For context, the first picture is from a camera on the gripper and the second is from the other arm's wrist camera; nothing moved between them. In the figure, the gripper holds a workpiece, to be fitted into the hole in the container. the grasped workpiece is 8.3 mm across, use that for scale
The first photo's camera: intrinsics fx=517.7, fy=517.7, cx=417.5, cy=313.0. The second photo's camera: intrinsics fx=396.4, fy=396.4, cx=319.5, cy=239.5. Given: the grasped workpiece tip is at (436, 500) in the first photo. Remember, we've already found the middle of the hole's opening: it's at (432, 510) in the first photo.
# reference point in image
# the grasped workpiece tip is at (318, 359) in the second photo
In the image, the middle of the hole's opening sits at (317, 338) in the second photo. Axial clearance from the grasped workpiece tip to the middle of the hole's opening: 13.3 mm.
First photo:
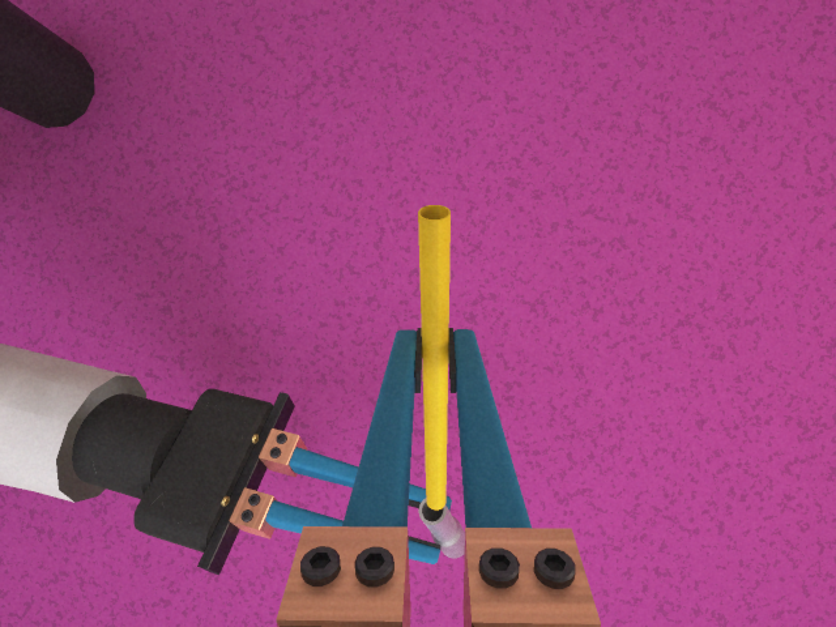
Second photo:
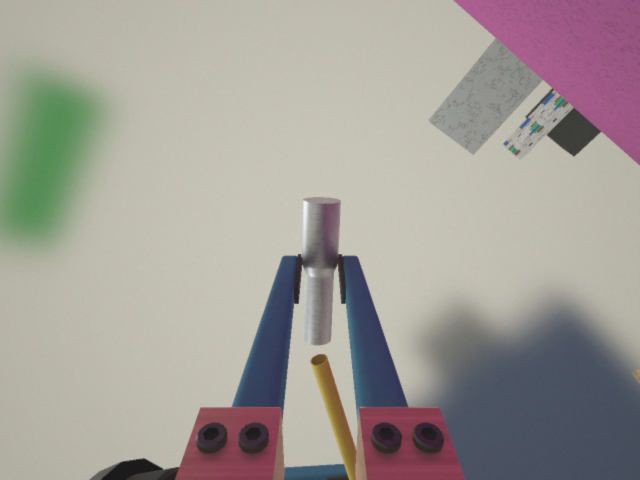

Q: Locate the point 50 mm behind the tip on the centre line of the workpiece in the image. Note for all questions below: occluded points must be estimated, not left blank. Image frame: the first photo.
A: (435, 424)
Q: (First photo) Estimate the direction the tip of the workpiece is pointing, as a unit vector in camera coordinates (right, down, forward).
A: [0.03, 0.77, 0.64]
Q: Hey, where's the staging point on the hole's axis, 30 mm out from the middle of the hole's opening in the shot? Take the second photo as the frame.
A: (315, 395)
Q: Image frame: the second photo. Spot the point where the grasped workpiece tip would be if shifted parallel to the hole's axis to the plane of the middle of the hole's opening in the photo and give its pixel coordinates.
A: (319, 334)
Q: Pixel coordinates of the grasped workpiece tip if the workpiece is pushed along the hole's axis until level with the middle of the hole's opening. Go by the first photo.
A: (441, 509)
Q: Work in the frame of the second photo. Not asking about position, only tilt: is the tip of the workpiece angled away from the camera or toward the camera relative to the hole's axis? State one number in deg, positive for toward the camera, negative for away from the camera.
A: 6.4
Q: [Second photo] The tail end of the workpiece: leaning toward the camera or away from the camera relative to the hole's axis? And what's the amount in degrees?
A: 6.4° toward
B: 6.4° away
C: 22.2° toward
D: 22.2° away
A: B
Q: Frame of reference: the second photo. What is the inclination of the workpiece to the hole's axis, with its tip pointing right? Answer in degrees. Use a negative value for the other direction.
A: -16.4
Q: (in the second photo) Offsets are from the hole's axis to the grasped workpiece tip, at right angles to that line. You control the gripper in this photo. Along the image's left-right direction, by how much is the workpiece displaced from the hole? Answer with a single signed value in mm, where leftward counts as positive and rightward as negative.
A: -1 mm
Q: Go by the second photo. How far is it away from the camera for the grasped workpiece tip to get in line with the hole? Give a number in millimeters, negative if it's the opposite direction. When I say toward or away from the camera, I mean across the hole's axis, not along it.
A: -4
